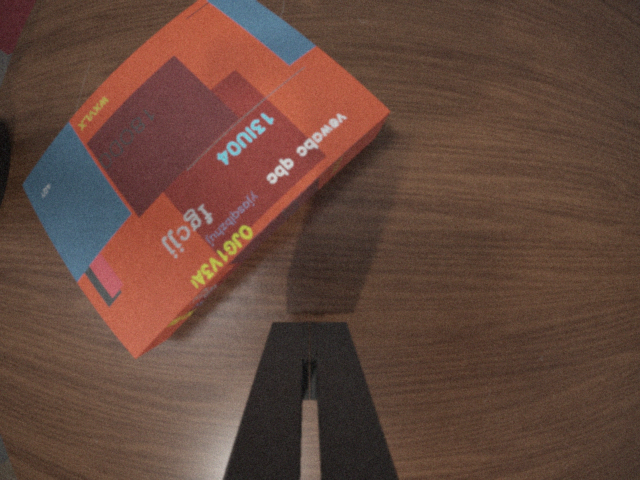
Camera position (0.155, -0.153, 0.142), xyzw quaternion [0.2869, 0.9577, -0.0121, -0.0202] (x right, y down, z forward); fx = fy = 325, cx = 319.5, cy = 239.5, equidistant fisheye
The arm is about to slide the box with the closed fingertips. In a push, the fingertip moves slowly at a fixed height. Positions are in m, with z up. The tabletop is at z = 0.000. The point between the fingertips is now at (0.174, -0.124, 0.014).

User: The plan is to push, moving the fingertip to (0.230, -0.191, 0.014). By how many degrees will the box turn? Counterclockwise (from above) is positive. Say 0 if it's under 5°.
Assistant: -30
